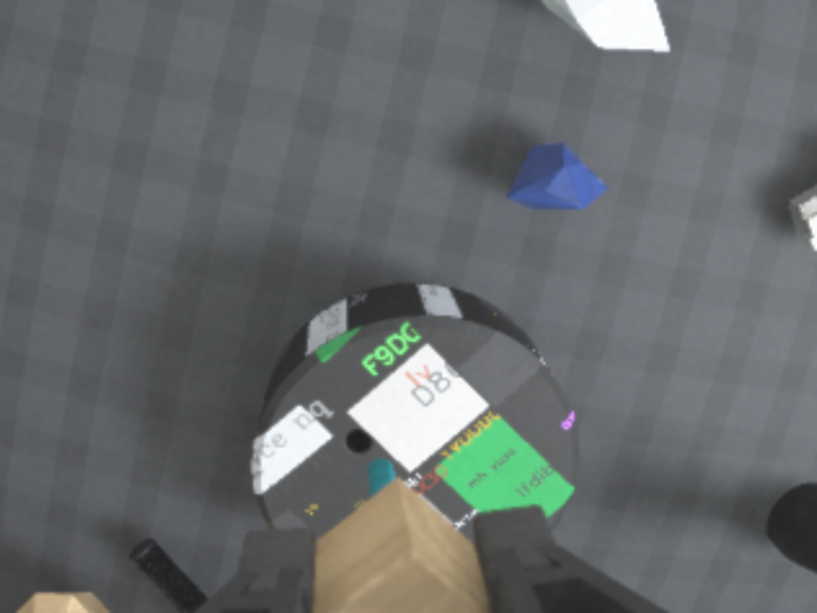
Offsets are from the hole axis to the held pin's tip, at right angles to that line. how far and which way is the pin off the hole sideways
3.5 mm right

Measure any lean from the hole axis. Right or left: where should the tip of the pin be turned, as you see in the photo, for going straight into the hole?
right

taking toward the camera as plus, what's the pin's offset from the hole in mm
+12.8 mm

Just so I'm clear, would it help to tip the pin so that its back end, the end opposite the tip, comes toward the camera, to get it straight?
Yes

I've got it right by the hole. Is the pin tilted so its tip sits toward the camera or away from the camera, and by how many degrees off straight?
Tip toward the camera, 2°

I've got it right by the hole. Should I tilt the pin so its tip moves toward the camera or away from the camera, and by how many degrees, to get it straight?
Tip away from the camera, 2°
